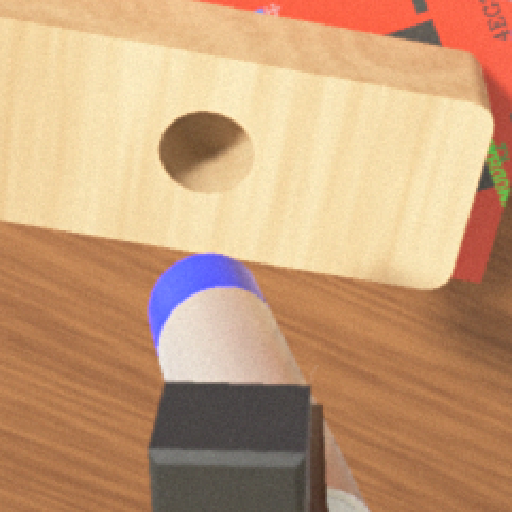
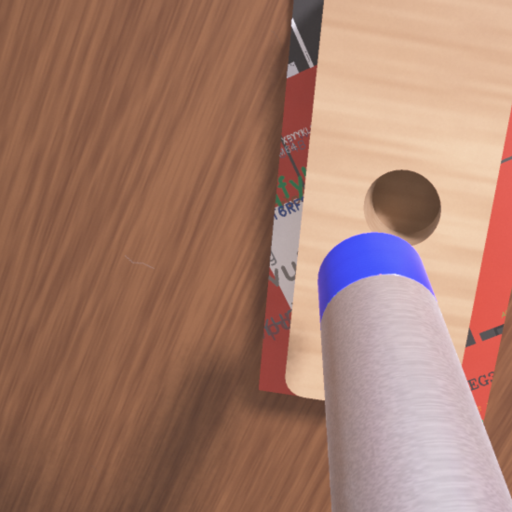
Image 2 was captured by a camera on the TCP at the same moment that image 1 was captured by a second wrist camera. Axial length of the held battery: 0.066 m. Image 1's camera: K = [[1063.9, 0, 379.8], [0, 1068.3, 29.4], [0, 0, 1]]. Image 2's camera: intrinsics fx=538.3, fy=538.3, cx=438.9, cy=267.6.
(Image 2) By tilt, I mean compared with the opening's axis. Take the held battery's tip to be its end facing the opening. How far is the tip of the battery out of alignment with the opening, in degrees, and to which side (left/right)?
13 degrees, left
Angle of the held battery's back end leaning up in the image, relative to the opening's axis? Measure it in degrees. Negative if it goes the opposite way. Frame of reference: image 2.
-17
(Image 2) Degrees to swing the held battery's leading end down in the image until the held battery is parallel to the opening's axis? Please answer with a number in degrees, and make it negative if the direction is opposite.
17
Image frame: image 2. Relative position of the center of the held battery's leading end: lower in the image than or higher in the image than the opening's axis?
lower
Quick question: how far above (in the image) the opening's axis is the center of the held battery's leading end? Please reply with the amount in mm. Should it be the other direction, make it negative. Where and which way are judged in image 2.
-5.6
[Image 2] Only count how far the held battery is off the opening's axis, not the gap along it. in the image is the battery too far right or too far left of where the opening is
too far left
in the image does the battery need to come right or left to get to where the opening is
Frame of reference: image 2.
right
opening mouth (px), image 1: (206, 153)
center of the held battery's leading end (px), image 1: (204, 304)
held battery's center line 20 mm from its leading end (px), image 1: (226, 363)
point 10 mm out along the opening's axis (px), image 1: (199, 180)
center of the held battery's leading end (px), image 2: (371, 278)
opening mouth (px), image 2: (402, 209)
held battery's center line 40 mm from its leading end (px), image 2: (413, 470)
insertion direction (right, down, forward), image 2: [0.00, -0.25, 0.97]
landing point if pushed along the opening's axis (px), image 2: (392, 231)
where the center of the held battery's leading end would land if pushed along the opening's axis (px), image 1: (234, 164)
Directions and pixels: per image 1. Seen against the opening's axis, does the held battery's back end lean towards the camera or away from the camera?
towards
